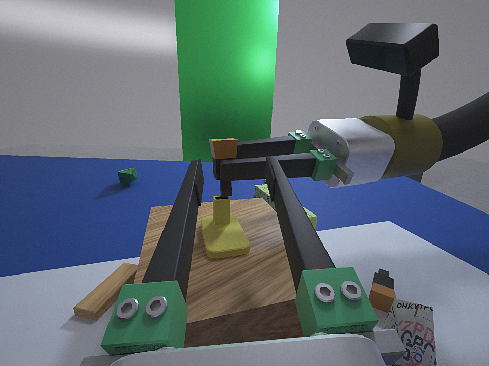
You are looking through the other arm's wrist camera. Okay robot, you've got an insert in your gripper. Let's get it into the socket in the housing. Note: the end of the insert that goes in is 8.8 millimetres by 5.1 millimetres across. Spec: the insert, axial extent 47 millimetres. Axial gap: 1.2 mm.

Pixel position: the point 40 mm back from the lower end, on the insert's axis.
(223, 148)
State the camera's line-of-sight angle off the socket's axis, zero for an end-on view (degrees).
68 deg
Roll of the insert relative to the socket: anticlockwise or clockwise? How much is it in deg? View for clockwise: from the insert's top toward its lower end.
Hard to tell from this view: somewhere between 20 deg clockwise and 25 deg anticlockwise. I'd look again from closer, or from another side.
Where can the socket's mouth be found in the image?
(221, 197)
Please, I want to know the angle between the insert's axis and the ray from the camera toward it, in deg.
72 deg
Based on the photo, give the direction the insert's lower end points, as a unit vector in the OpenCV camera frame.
[0.03, 0.97, 0.24]
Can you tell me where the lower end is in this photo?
(226, 195)
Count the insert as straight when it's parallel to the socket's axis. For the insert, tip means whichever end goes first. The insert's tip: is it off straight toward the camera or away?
Toward, by 4°.
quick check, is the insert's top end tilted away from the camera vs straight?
yes
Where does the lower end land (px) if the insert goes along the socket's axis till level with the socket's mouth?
(226, 197)
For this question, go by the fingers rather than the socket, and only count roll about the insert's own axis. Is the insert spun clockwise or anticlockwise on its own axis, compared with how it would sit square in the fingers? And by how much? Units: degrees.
Hard to tell from this view: somewhere between 20 deg clockwise and 24 deg anticlockwise. I'd look again from closer, or from another side.
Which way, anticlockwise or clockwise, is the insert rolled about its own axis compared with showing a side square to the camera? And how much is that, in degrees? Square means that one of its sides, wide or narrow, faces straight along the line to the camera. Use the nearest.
Can't tell exactly from this view: somewhere between 26 deg clockwise and 18 deg anticlockwise. I'd look again from closer, or from another side.
